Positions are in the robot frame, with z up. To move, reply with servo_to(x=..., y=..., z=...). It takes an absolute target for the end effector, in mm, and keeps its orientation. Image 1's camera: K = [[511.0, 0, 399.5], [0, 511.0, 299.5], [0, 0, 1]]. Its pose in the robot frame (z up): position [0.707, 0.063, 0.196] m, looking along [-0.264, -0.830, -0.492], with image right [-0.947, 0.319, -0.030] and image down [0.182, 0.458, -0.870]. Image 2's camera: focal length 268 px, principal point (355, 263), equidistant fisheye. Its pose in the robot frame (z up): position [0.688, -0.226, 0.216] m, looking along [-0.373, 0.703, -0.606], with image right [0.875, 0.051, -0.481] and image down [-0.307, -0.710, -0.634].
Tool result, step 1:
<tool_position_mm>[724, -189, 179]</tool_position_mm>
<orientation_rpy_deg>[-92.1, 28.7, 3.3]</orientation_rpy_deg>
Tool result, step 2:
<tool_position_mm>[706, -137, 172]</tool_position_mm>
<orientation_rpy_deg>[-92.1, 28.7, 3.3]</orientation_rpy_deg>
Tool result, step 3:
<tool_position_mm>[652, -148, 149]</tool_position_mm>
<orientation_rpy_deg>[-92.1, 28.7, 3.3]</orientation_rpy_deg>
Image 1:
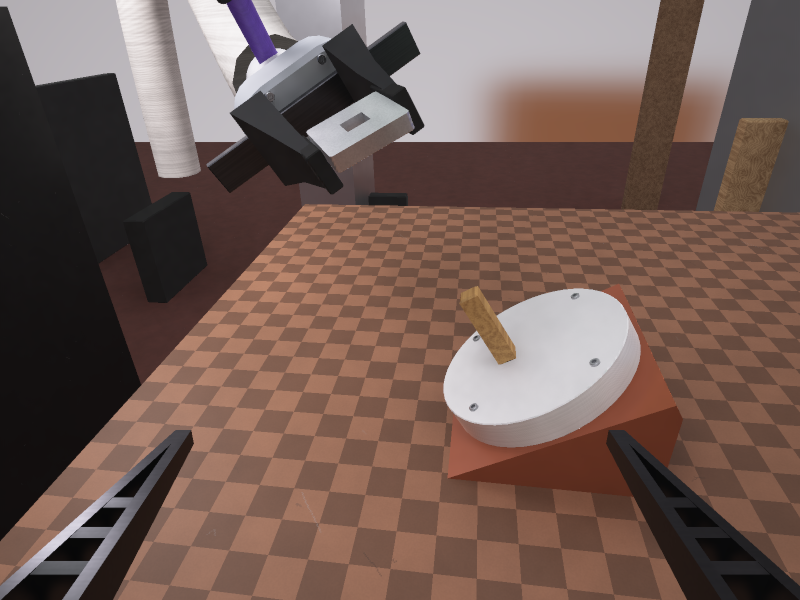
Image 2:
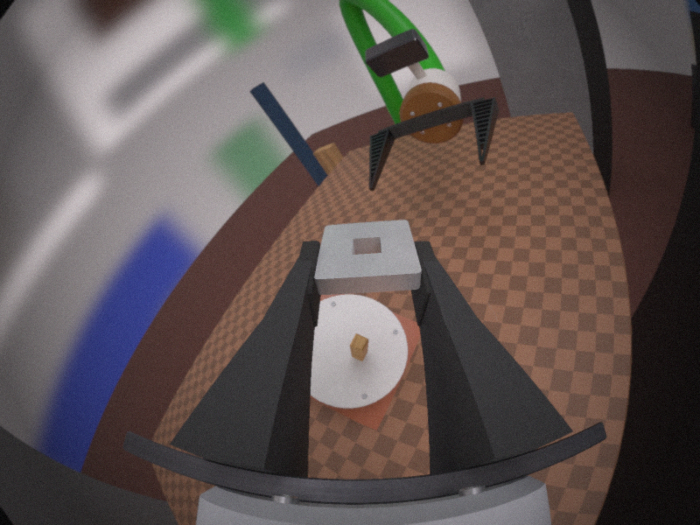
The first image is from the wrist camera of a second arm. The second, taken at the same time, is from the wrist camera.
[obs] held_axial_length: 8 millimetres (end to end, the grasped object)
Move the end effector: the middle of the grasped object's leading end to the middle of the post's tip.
servo_to(x=606, y=-136, z=71)
